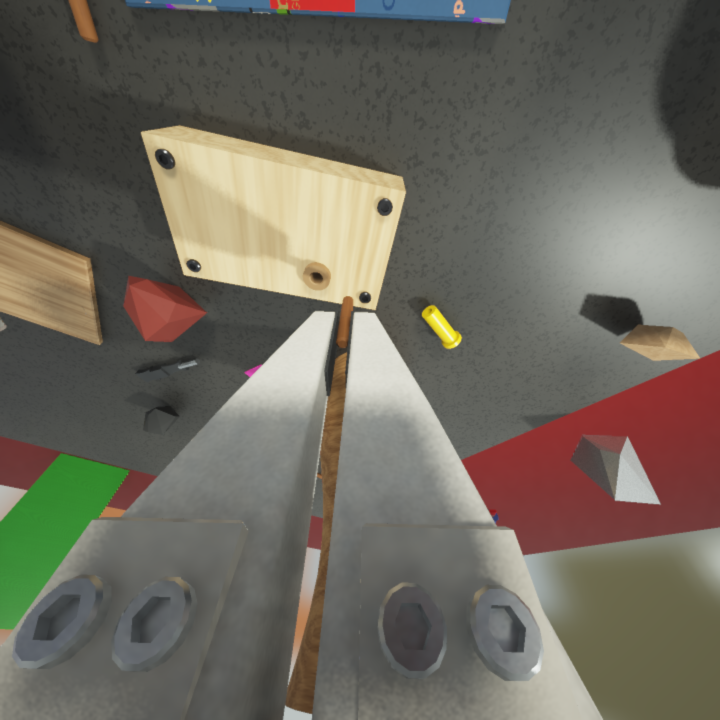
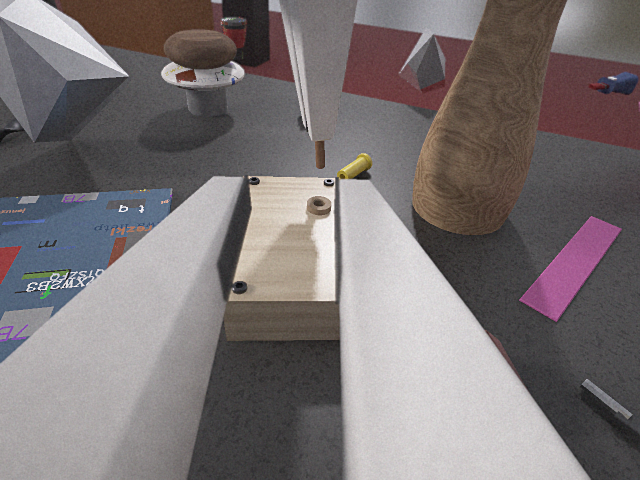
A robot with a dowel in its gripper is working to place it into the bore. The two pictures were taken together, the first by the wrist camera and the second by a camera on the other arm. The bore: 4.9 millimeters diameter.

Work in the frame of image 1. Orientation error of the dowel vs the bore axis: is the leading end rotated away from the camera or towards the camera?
Away

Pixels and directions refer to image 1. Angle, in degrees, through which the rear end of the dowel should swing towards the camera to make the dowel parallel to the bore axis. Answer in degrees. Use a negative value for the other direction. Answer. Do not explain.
-5

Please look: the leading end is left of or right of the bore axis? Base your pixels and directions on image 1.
Right
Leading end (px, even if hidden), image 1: (348, 299)
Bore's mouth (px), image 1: (316, 278)
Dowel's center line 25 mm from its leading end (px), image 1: (343, 339)
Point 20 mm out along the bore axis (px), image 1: (306, 307)
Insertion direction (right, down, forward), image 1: [0.05, -0.69, 0.72]
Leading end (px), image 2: (320, 167)
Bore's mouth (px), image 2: (319, 202)
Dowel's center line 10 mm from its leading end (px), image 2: (319, 146)
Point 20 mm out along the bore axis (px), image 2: (322, 161)
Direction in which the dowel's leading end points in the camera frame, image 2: [0.03, 0.78, 0.62]
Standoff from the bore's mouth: 9.5 mm
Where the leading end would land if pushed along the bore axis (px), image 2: (319, 186)
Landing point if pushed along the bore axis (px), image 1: (350, 286)
